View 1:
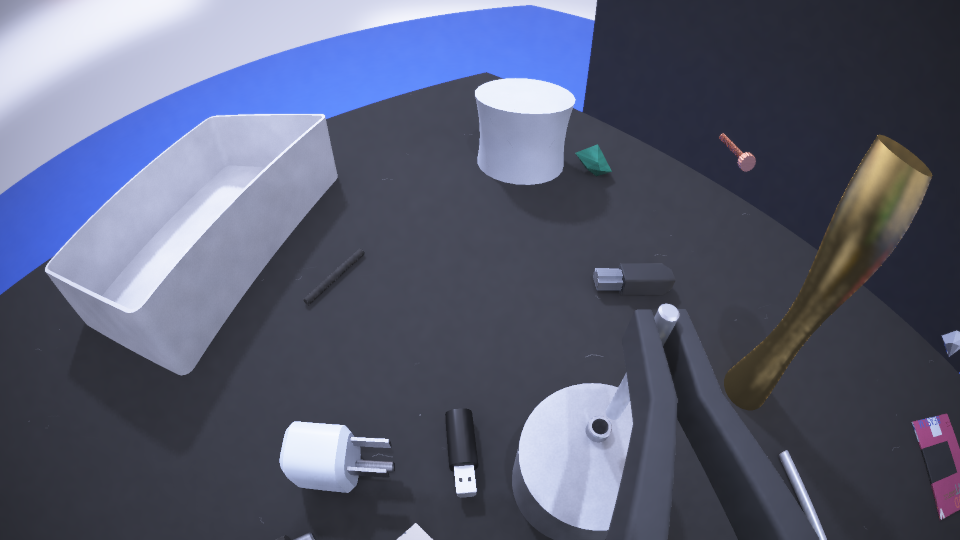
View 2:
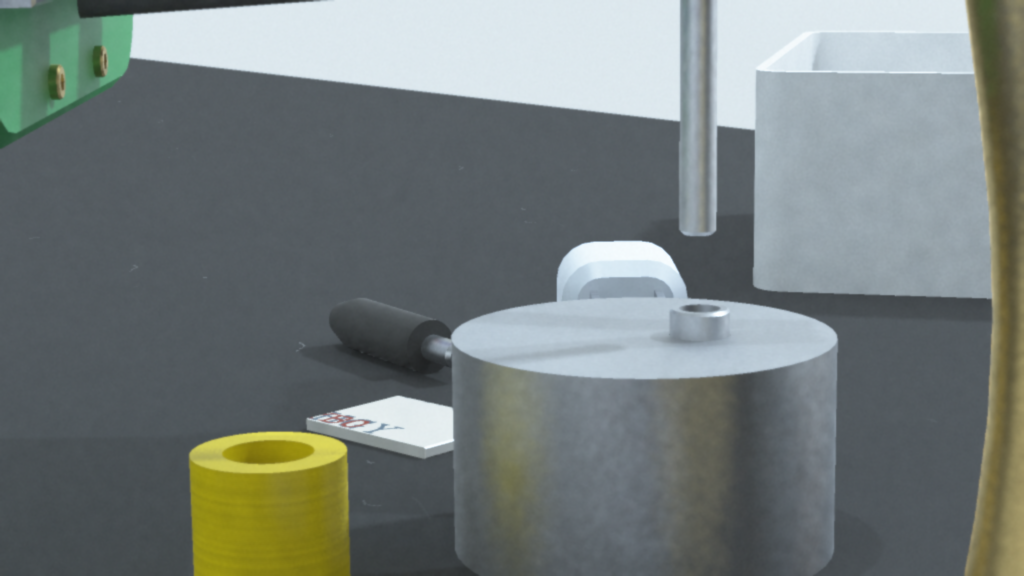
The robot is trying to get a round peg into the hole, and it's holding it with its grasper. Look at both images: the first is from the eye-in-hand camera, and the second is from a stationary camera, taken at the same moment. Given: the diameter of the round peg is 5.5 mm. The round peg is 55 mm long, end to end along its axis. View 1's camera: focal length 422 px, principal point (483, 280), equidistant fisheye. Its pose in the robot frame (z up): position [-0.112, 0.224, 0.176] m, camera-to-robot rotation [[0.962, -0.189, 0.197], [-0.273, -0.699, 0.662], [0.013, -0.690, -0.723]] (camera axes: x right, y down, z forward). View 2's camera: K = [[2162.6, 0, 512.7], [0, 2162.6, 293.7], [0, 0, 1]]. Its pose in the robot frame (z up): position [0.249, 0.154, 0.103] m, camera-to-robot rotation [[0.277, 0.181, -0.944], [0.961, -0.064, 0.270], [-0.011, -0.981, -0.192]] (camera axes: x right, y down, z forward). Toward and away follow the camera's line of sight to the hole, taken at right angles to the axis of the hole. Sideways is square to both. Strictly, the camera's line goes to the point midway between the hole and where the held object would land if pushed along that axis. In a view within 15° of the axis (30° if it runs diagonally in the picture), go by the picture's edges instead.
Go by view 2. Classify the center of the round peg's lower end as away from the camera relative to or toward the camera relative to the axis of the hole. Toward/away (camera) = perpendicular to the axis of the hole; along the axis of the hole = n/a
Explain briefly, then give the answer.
View 2: leading end at (697, 233), hole at (699, 308)
View 1: leading end at (612, 413), hole at (600, 426)
Let g be the gap along the axis, d the offset away from view 2's camera, and s the offset to the right in view 2
s ≈ -0.4 mm
In view 2 it looks 11.2 mm out along the axis: 0.98 g + 0.2 d = 11.2
In view 1 it looks 1.4 mm across the axis (right is positive): -0.86 d - 0.52 s = 1.4
Solving: g = 11.7 mm, d = -1.4 mm
Answer: Toward

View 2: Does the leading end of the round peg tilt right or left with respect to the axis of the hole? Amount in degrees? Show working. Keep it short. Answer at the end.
Leading end at (697, 233)
30 mm back along its center line: (698, 33)
If it were straight, that would be at (698, 33)
The difference has a component of 0.0 px left
At about 6.78 px/mm, that's 0.0 / 6.78 = 0.0 mm
Its top leans asin(0.0 / 30) = 0° that way
Answer: 0 degrees

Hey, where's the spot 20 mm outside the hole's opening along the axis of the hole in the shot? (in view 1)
(615, 401)

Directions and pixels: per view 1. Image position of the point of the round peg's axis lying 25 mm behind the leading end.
(634, 375)

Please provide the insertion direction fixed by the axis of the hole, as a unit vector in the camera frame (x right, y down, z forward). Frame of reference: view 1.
[-0.01, 0.69, 0.72]

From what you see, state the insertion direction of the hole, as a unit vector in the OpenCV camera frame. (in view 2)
[0.01, 0.98, 0.19]

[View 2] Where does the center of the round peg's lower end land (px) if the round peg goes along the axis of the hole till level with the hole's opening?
(697, 310)

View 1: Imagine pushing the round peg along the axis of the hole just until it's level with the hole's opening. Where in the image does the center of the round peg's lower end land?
(604, 427)

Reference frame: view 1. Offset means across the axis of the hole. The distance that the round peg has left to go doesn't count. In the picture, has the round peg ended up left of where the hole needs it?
No

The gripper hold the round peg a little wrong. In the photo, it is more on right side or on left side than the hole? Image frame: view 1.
Right side
